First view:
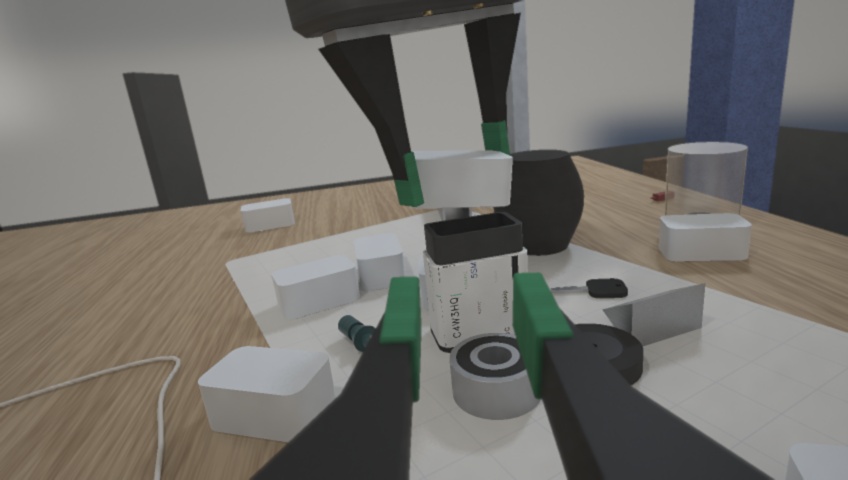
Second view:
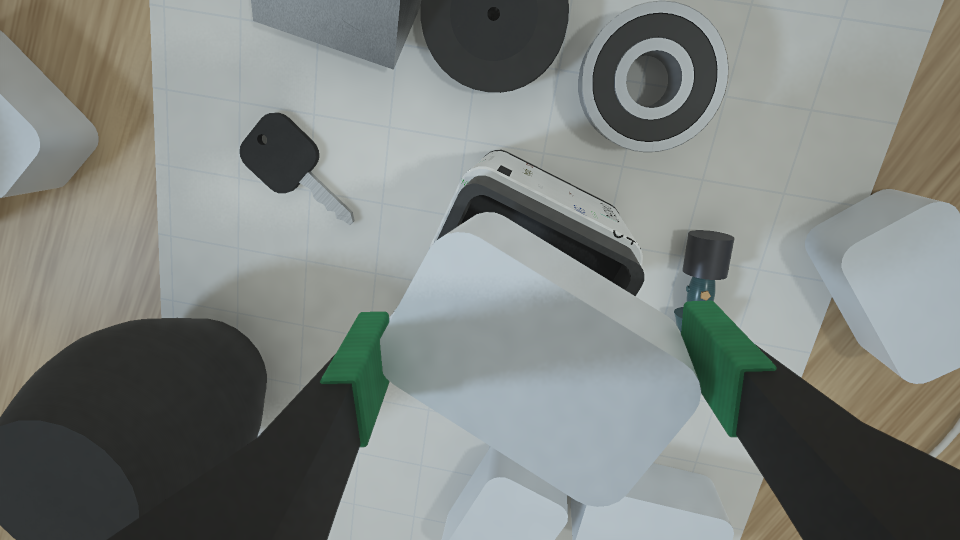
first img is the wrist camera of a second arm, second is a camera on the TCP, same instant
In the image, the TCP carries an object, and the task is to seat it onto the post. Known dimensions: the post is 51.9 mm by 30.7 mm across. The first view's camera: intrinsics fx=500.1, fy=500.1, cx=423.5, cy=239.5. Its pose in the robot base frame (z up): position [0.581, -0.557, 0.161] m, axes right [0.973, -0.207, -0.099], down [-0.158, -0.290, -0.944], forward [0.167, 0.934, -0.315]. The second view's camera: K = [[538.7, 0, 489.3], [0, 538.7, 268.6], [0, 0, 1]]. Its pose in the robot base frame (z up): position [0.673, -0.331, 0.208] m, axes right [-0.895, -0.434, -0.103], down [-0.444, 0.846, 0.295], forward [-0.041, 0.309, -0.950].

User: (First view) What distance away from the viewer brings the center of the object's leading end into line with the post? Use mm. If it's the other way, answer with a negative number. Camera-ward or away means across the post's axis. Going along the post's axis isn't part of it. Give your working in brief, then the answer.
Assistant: The first view: leading end at (455, 200), post at (471, 223)
The second view: leading end at (544, 327), post at (531, 276)
Let g be the gap along the axis, d the offset away from the first view's camera, and s the offset to the right in the first view
s ≈ -8.2 mm
In the first view it looks 14.1 mm out along the axis: 0.96 g + 0.29 d = 14.1
In the second view it looks 11.9 mm out along the axis: 0.31 g + 0.76 d - 0.58 s = 11.9
Solving: g = 13.5 mm, d = 3.9 mm
=> -3.9

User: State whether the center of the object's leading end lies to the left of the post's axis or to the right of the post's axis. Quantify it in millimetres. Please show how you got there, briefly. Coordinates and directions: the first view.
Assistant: Leading end at (455, 200), post at (471, 223)
Gap along the axis ≈ 13.6 mm
Pushed straight on, it lands at (457, 223)
Its miss has a component of 14.1 px to the left
Scale that way ≈ 1.73 px/mm
Offset = 14.1 / 1.73 = 8.2 mm
=> Left, 8.2 mm

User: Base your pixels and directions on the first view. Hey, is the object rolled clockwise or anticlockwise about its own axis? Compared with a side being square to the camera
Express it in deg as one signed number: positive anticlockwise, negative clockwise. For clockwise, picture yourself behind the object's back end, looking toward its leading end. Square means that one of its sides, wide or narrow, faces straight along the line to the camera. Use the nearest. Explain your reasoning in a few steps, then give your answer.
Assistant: Across its leading end, its midline runs from (406, 201) to (503, 199)
Square to the camera, that would run from (406, 199) to (505, 201)
So it's rolled about 12° anticlockwise
=> 12

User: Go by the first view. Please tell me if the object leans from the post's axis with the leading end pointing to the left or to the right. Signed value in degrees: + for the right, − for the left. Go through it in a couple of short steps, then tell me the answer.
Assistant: Leading end at (455, 200)
20 mm back along its center line: (456, 165)
If it were straight, that would be at (452, 166)
The difference has a component of 3.8 px to the right
At about 1.78 px/mm, that's 3.8 / 1.78 = 2.1 mm
Its back end leans asin(2.1 / 20) = 6° that way, so its leading end points to the left
=> -6

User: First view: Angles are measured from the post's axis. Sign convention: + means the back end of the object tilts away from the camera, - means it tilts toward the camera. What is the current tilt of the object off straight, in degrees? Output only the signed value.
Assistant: +2

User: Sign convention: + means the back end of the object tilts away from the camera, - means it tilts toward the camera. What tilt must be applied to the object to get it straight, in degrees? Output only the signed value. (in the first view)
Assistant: -2

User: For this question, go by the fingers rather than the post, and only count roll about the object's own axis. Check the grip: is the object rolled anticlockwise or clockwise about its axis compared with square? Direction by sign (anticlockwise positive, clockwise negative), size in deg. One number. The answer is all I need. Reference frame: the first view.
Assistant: -32

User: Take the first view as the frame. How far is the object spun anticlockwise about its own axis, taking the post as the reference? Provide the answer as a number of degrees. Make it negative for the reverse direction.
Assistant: -3

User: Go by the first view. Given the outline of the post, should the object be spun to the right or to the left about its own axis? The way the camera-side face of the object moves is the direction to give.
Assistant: Right
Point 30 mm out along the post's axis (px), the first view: (467, 172)
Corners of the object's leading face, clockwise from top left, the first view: (402, 195), (494, 193), (513, 206), (409, 209)
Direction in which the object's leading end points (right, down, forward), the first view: [-0.01, 0.96, 0.30]
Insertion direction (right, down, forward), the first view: [0.10, 0.94, 0.31]
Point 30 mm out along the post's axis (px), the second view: (527, 321)
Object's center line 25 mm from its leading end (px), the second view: (530, 372)
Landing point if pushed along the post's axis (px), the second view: (544, 306)
